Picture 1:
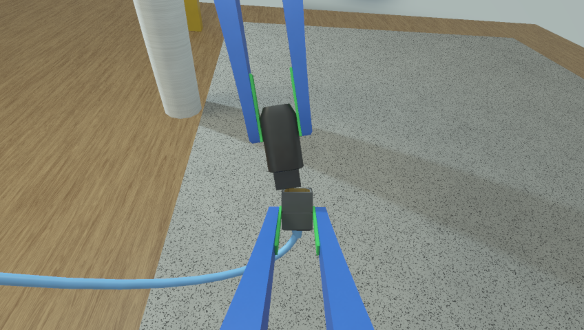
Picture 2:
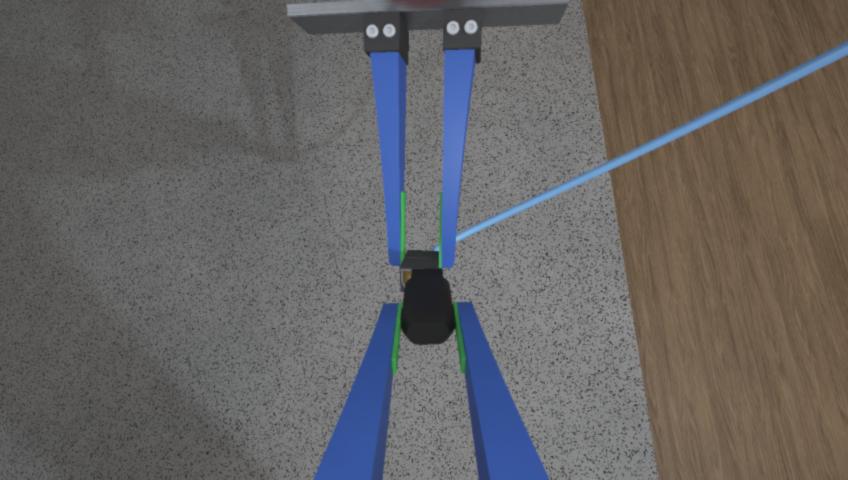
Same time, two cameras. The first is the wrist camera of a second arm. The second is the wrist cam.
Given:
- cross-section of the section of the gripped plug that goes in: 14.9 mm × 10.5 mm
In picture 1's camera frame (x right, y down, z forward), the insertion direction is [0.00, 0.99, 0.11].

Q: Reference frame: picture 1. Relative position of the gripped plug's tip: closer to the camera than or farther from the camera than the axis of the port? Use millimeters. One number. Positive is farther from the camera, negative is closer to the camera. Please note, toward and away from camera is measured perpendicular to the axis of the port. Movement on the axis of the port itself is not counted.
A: -3.1
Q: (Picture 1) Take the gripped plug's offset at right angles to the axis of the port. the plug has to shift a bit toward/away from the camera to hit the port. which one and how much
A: away, 3.1 mm
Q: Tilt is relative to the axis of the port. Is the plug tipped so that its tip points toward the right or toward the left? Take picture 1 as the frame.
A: Its tip points toward the right.
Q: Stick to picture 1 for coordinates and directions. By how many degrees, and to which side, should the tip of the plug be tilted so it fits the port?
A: 8.5° to the left
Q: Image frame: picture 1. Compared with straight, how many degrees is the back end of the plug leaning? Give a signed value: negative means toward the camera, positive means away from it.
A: -2.0°
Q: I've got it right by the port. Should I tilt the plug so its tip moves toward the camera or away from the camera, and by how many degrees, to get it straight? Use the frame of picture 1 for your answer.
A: Tip toward the camera, 2.0°
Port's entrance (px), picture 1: [297, 189]
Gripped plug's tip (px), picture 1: [288, 186]
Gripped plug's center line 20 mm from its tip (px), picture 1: [283, 154]
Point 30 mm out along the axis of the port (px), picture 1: [297, 141]
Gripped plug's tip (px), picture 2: [427, 278]
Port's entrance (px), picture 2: [418, 281]
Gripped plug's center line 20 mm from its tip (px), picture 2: [427, 297]
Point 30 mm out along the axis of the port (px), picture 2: [406, 313]
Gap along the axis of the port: 2.6 mm
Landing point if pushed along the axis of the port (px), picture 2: [427, 275]
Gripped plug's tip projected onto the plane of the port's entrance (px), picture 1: [288, 190]
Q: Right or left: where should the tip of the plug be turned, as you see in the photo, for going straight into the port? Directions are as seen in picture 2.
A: right
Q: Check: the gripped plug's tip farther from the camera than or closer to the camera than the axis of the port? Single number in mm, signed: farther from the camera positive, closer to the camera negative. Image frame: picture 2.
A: -4.5
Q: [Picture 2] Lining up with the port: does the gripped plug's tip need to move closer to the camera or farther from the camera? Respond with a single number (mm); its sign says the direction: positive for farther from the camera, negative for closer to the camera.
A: 4.5
